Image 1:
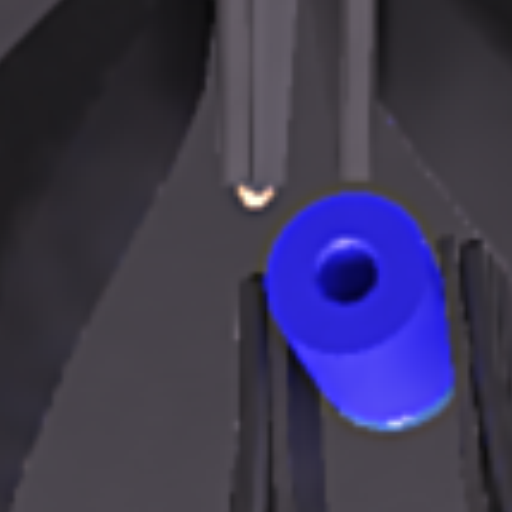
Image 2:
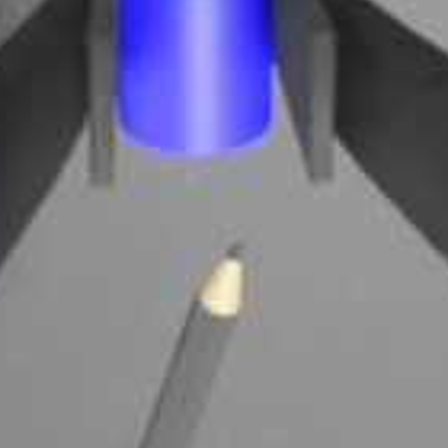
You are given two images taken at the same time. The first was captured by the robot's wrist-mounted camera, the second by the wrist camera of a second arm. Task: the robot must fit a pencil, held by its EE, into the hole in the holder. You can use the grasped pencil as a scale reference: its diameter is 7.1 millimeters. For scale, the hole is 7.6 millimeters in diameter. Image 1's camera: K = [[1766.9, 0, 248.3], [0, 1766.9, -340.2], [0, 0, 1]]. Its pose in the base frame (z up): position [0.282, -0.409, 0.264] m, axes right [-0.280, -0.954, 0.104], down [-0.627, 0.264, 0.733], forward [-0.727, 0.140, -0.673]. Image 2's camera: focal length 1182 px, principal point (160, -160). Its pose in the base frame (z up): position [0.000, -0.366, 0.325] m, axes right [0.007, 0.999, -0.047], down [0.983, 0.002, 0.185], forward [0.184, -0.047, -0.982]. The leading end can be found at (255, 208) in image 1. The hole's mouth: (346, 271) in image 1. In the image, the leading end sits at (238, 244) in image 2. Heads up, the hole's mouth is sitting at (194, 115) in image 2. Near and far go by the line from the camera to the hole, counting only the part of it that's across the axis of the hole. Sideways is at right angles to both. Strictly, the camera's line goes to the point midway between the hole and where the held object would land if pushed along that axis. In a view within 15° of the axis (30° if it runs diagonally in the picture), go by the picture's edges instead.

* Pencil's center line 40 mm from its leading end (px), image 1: (263, 22)
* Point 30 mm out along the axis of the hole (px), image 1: (281, 159)
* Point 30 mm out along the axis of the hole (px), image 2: (195, 305)
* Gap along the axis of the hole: 20 mm
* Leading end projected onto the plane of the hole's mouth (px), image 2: (239, 115)
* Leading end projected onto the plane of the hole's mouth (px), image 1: (299, 280)
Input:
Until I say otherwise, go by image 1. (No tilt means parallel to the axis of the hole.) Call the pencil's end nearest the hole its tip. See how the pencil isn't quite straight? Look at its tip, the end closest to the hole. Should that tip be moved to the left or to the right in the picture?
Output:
Right
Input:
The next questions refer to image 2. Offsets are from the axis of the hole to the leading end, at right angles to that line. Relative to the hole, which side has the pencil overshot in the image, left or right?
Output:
Right
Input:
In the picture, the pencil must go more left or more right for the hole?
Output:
More left
